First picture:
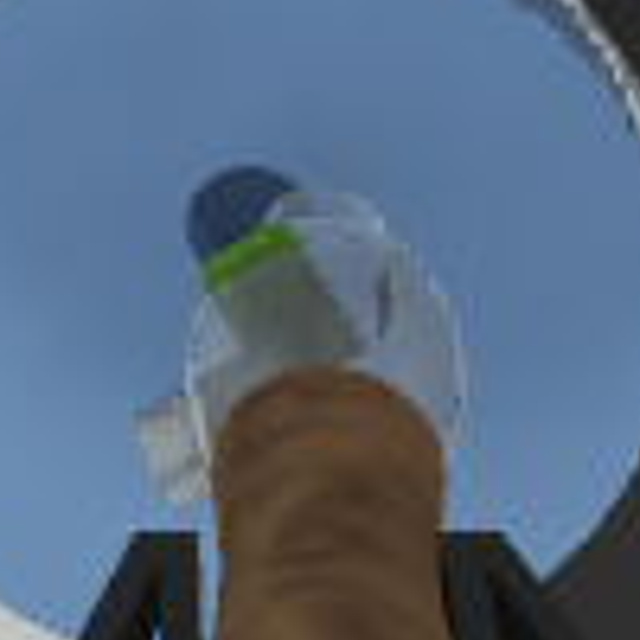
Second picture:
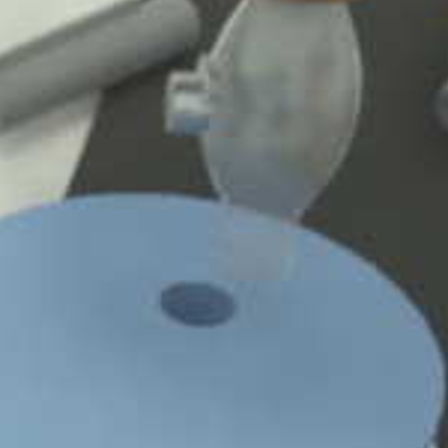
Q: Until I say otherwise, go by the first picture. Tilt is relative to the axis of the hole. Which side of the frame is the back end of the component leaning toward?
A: Left
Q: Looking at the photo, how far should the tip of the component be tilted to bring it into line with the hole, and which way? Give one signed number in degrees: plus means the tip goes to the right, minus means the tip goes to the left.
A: -2.1°
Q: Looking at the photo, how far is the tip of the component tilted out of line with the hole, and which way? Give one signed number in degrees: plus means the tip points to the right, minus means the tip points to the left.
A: 2.1°
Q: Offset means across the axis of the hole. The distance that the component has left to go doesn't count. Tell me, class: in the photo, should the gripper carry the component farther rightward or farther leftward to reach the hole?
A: It should carry it farther leftward.
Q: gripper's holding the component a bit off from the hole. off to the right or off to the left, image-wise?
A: to the right
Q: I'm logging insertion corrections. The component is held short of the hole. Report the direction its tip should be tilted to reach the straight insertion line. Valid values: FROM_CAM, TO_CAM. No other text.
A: TO_CAM
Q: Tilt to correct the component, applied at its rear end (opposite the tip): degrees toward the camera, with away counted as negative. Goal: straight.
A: -6.6°
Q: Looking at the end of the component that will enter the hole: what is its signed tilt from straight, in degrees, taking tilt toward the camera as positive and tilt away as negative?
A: -6.6°
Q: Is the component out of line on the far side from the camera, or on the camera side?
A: On the camera side, 2 mm.
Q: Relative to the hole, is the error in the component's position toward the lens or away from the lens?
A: Toward the lens
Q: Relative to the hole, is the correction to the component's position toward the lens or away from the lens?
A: Away from the lens
